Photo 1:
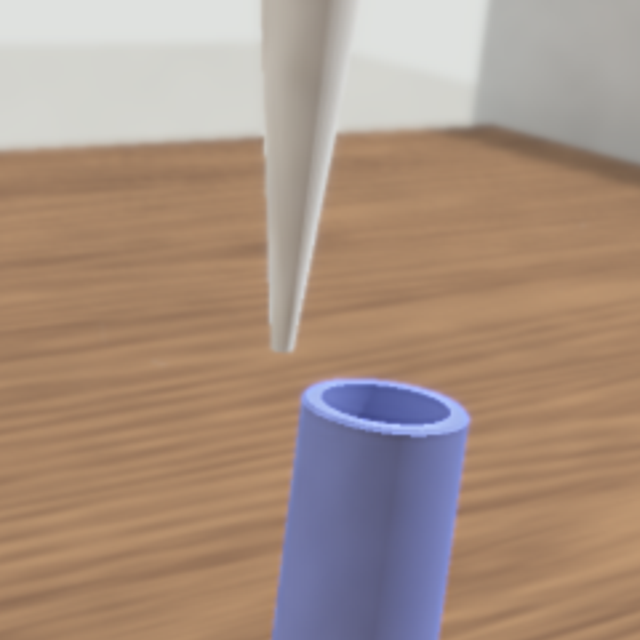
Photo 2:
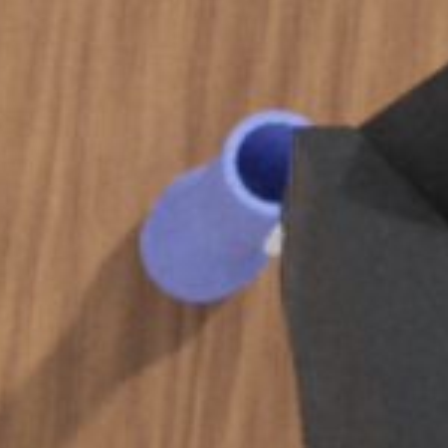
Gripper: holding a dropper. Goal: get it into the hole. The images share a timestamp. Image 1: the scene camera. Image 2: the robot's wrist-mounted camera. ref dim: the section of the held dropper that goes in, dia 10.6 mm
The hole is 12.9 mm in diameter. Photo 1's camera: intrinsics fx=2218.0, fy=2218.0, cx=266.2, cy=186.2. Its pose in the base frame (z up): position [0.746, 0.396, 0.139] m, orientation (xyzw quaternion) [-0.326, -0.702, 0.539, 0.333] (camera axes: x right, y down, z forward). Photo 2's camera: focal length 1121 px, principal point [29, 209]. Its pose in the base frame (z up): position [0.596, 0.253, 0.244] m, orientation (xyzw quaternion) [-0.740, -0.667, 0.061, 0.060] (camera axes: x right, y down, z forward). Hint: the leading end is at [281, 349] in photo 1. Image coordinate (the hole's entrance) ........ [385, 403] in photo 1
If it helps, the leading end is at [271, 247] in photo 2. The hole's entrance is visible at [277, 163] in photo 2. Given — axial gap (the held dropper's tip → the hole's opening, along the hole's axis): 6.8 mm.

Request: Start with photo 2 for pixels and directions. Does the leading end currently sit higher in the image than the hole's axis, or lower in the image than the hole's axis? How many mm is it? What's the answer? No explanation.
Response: lower, 13.8 mm
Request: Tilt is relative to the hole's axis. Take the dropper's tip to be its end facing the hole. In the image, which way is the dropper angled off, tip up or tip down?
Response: Tip up
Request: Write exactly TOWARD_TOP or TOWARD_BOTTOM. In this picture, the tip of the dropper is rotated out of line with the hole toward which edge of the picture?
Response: TOWARD_TOP
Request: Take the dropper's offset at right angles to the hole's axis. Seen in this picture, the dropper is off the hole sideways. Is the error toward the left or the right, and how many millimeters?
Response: Toward the left, 2.8 mm
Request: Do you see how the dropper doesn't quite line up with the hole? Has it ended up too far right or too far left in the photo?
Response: It's ended up too far left.
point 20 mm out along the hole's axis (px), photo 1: [411, 205]
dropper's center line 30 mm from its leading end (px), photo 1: [307, 32]
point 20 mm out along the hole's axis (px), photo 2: [307, 131]
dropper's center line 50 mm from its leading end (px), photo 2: [369, 204]
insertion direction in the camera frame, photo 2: [0.01, 0.17, 0.99]
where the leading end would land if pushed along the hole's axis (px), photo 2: [262, 253]
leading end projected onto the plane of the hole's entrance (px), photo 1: [273, 418]
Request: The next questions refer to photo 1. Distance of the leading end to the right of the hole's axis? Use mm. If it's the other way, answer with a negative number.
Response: -10.5
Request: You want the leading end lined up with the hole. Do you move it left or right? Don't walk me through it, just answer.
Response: right
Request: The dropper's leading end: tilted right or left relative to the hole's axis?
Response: right
